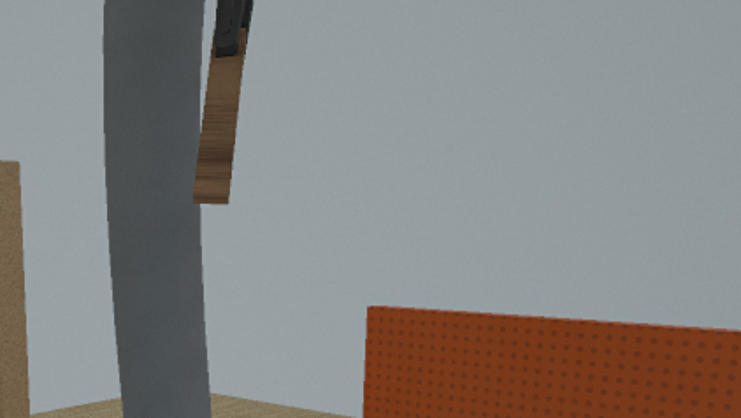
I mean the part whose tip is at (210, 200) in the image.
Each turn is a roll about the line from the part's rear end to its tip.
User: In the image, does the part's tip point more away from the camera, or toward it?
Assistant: Toward
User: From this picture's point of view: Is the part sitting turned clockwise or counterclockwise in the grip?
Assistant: Clockwise
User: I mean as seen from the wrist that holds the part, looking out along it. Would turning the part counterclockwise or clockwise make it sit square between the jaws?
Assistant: Clockwise
